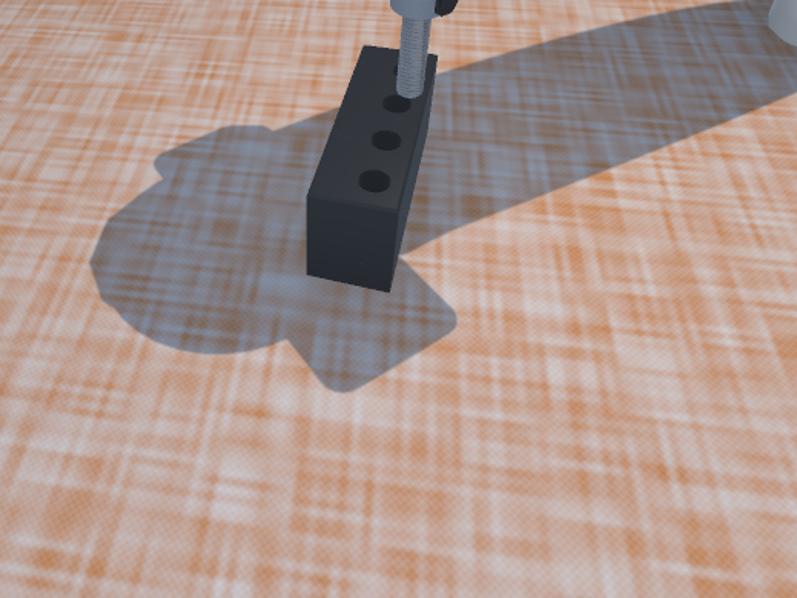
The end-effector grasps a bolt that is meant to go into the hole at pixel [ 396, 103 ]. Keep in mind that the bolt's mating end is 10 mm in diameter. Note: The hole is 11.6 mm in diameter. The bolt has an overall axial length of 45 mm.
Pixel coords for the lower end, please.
(409,90)
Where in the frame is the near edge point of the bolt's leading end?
(408,98)
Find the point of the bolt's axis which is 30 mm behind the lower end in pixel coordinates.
(416,22)
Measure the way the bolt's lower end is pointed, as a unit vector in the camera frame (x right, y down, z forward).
[0.06, 0.72, 0.69]
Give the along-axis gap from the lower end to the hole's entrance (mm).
14.5 mm
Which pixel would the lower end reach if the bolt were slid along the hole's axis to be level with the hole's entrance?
(406,120)
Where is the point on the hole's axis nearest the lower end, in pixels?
(399,73)
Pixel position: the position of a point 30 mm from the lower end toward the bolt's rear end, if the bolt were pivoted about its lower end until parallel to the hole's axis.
(417,20)
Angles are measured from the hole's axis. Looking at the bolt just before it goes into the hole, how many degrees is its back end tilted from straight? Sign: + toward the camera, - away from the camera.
+2.4°
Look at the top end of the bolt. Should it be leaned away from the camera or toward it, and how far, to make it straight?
Away from the camera, 2.4 degrees
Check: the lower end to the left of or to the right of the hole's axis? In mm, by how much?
right, 4.1 mm
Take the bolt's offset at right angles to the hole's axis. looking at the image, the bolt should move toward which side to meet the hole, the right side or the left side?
the left side
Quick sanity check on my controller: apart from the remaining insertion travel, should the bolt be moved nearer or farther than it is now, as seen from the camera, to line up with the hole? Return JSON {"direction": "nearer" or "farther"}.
{"direction": "farther"}
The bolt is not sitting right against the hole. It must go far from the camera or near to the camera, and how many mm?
Far from the camera, by 9.9 mm.
